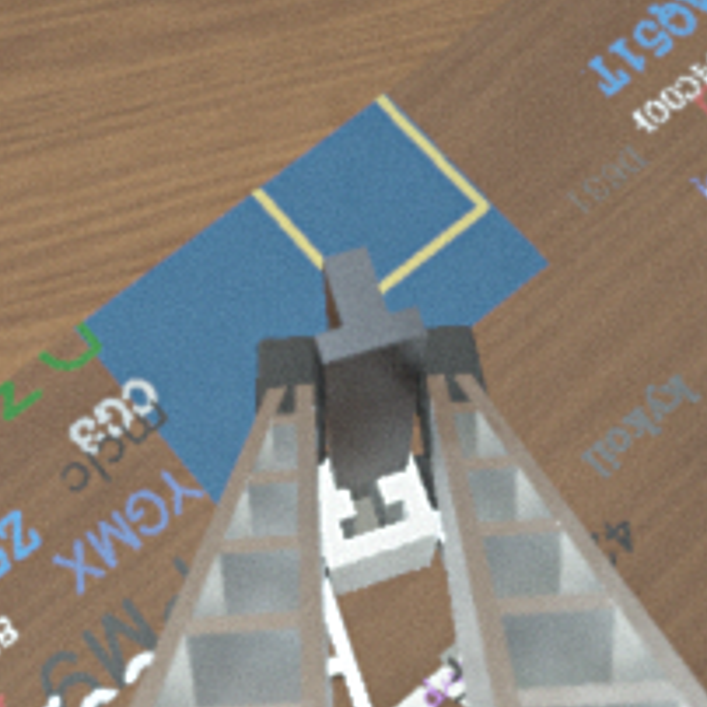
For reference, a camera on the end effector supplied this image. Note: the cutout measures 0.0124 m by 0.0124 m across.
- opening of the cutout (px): (366, 496)
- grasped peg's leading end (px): (360, 446)
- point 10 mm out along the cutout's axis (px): (366, 484)
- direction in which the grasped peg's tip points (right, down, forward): [0.06, 0.34, 0.94]
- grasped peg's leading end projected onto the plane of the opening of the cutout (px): (360, 482)
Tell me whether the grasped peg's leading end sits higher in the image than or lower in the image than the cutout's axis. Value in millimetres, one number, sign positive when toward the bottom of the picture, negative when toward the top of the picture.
-2.6
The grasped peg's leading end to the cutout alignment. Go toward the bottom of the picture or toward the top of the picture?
down
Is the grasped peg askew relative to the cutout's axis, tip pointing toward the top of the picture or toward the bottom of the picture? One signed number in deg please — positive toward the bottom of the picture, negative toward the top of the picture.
0.2
